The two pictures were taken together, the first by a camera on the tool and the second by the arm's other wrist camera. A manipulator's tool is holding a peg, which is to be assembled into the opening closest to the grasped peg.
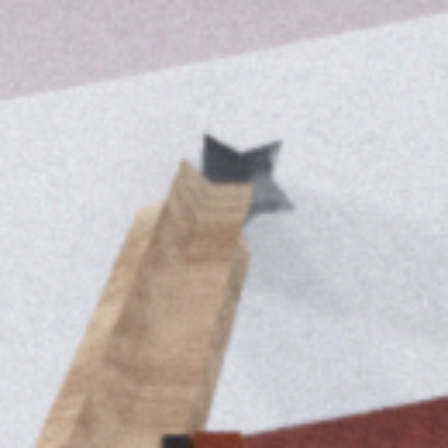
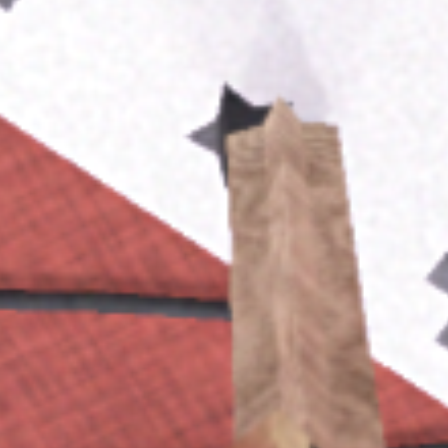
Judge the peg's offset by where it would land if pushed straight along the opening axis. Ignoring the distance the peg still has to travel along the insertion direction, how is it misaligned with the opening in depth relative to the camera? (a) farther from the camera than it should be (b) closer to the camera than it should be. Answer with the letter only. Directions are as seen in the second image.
a

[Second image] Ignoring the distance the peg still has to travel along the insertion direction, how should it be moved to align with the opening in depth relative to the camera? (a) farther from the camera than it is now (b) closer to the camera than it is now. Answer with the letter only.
b

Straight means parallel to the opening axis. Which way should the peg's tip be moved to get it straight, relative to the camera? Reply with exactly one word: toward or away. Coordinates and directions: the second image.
away

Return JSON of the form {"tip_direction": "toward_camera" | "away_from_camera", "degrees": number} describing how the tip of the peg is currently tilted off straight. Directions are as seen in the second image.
{"tip_direction": "toward_camera", "degrees": 9}

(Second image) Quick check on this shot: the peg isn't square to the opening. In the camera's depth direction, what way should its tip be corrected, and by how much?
Away from the camera, 9°

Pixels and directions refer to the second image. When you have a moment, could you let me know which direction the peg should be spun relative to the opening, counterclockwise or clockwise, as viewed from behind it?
Counterclockwise

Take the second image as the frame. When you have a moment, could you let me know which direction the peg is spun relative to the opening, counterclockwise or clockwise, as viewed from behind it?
Clockwise

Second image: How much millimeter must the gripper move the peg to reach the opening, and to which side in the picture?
5.2 mm to the left

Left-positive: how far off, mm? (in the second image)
-5.2 mm

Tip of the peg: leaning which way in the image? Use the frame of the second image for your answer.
Left

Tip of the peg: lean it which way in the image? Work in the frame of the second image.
Right
